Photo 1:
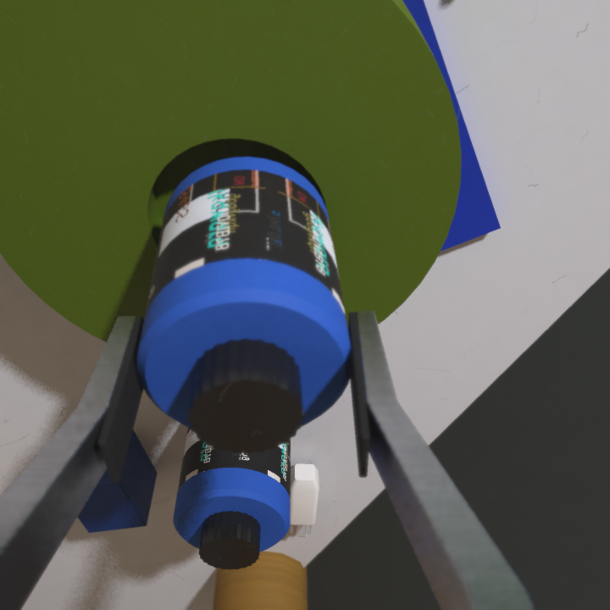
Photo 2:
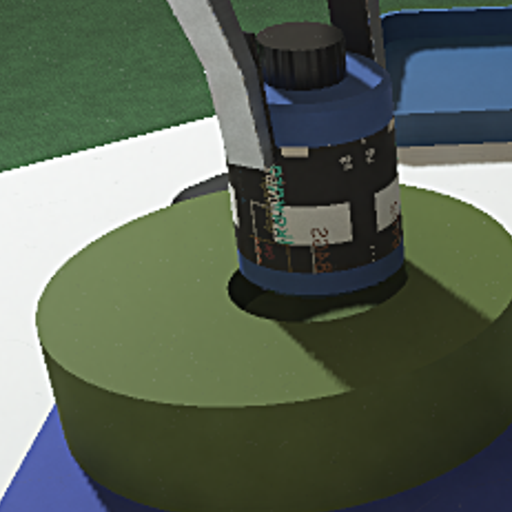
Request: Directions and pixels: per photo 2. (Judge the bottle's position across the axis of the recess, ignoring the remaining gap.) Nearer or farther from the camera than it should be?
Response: farther

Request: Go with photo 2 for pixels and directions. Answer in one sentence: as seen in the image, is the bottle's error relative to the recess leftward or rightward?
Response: Its error is rightward.

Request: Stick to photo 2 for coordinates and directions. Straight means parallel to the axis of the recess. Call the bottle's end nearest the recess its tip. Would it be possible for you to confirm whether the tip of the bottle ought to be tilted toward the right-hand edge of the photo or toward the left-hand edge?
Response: It ought to be tilted toward the right-hand edge.
